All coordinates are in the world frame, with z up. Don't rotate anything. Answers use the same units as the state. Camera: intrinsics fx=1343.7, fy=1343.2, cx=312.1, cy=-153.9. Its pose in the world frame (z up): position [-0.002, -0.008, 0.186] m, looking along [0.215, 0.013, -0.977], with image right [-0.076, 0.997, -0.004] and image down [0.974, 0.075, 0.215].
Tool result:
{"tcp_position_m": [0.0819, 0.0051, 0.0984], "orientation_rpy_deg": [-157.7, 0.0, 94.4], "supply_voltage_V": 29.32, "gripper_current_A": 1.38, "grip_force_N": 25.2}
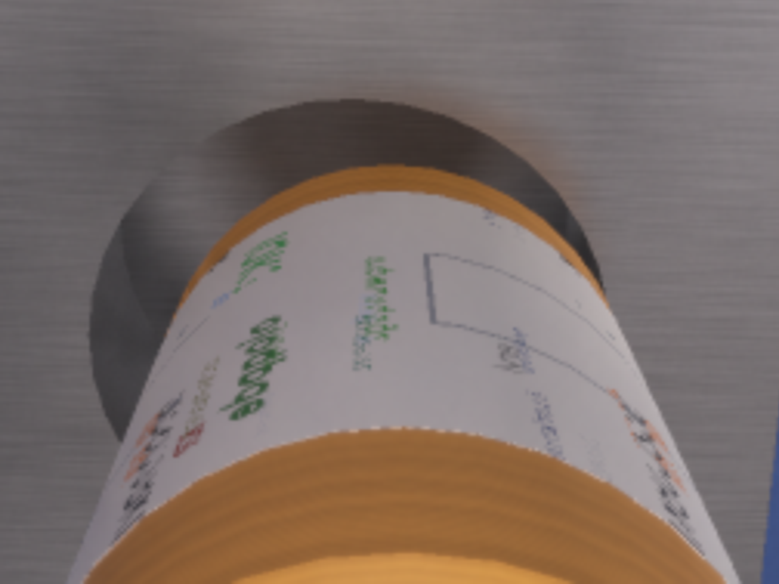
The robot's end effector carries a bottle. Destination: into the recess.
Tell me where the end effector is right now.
[0.0819, 0.0051, 0.0984]
